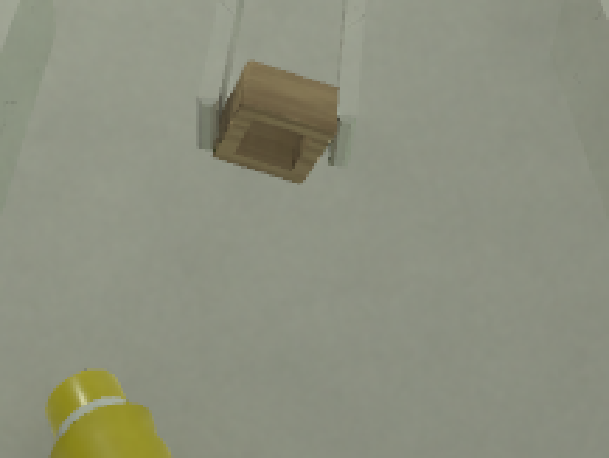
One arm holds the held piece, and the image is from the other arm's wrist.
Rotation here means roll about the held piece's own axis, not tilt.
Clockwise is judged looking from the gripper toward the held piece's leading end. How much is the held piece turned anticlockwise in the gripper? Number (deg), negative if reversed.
16.1
